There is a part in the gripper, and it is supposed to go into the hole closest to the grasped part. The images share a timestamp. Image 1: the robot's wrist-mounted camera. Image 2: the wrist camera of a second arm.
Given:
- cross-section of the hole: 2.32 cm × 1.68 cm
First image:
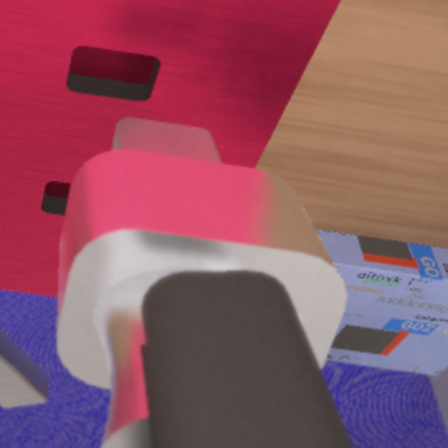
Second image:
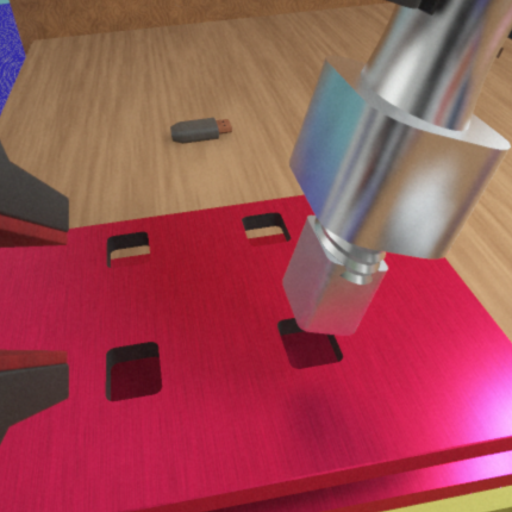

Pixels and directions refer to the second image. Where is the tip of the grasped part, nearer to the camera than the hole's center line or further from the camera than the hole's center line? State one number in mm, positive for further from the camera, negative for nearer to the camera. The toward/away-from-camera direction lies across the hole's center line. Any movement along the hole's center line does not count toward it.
-12
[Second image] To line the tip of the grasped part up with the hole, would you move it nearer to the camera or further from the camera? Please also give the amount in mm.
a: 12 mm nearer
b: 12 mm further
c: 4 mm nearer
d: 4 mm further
b
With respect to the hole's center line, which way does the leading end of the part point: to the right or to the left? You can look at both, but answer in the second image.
left
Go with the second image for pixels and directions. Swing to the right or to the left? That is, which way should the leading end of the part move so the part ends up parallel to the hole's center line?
right
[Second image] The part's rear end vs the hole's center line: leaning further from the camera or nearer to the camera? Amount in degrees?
6 deg further
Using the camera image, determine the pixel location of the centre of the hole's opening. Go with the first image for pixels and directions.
[112, 74]
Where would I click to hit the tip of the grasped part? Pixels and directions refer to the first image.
[158, 151]
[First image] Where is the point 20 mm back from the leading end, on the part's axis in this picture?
[169, 196]
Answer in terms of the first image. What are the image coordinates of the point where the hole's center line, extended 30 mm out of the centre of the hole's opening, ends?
[111, 161]
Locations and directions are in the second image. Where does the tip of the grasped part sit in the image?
[316, 307]
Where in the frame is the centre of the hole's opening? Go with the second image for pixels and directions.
[309, 340]
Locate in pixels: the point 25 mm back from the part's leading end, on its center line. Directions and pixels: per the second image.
[351, 230]
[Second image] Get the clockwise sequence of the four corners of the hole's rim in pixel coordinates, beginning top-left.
[275, 320], [324, 312], [345, 361], [292, 370]
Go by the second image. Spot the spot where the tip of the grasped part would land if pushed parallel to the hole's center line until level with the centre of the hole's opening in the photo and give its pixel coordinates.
[314, 367]
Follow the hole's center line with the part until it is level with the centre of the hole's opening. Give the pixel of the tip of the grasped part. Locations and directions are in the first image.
[155, 85]
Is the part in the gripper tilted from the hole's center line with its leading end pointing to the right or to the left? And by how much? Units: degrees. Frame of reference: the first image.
4 deg left
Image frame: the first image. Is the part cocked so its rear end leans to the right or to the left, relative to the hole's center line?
right
